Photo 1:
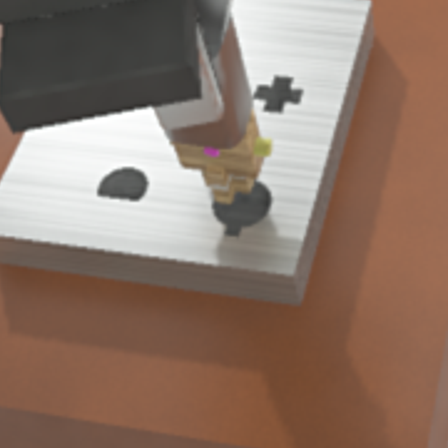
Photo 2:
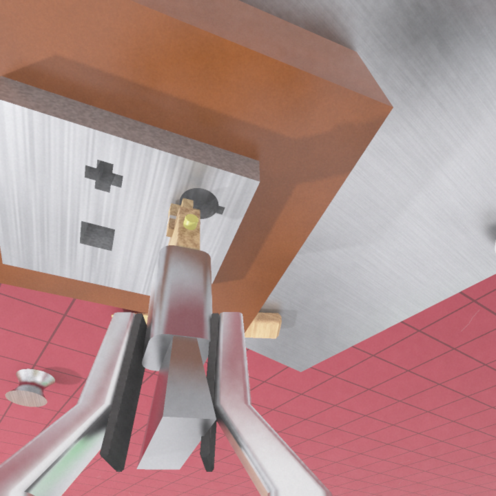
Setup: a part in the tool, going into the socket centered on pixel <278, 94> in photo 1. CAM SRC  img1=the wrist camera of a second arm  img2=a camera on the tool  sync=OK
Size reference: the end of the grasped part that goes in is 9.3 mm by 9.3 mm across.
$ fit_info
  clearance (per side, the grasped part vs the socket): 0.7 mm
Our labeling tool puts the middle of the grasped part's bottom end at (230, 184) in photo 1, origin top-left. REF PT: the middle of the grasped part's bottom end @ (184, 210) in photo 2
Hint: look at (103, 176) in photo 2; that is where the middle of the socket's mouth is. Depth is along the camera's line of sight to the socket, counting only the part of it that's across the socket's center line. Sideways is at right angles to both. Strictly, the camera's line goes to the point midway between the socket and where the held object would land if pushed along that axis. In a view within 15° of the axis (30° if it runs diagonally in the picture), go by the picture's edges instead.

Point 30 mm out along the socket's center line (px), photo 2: (67, 248)
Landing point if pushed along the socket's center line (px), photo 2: (184, 209)
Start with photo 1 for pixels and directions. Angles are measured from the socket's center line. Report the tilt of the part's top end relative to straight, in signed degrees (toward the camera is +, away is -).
+5°
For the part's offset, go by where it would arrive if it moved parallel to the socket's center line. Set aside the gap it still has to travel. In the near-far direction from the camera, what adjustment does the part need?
Move it farther from the camera.
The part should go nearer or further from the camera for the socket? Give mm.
Further, 21 mm.
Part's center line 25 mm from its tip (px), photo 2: (181, 268)
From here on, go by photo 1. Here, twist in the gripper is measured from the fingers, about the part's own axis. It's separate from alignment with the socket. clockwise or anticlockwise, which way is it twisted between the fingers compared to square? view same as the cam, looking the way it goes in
clockwise
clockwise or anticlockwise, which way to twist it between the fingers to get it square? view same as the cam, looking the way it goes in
anticlockwise
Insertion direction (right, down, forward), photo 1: [0.05, 0.64, 0.76]
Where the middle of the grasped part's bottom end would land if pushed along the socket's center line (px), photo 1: (230, 185)
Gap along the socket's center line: 1 mm
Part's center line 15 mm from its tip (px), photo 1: (218, 144)
